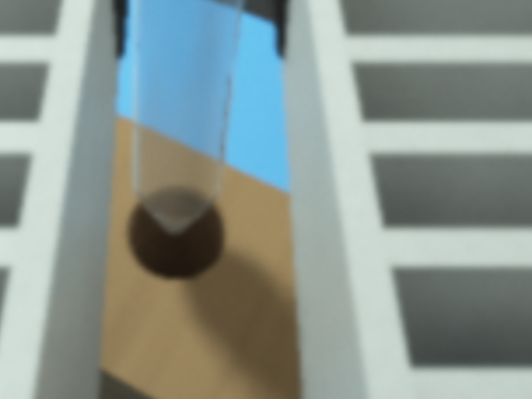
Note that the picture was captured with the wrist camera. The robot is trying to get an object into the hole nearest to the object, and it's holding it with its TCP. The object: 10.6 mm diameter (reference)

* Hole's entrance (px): (177, 232)
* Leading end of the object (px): (174, 223)
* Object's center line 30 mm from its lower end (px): (185, 60)
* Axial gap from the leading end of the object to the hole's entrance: 1.4 mm
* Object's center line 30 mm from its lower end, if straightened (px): (169, 62)
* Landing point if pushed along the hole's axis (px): (174, 229)
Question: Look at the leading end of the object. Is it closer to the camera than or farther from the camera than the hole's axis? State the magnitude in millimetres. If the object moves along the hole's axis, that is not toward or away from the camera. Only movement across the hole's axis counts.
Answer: Farther, 0.3 mm
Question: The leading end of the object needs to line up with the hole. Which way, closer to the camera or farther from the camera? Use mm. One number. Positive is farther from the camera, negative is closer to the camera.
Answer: -0.3
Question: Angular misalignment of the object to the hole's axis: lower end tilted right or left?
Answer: Left
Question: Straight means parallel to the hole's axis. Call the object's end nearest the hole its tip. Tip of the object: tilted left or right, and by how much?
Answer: Left by 3°
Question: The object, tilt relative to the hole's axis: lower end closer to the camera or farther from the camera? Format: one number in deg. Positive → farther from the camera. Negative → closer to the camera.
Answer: 0
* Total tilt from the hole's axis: 3°
